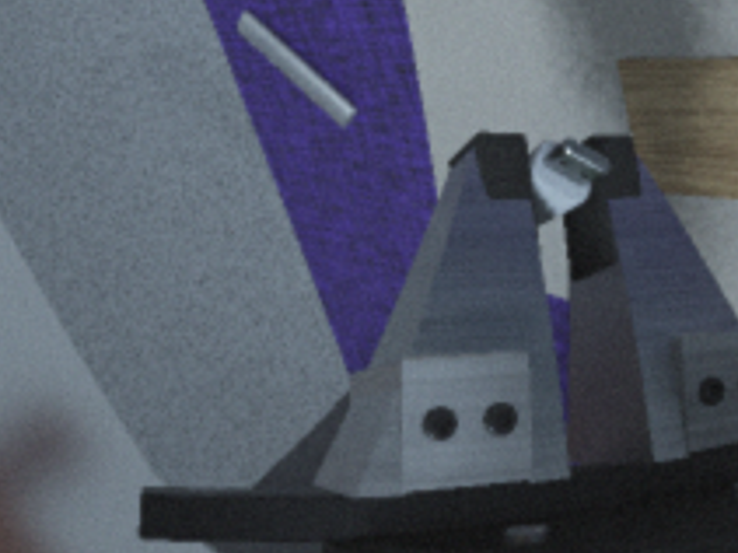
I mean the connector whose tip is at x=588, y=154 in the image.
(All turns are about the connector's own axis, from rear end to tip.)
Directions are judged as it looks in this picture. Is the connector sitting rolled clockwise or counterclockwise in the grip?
clockwise
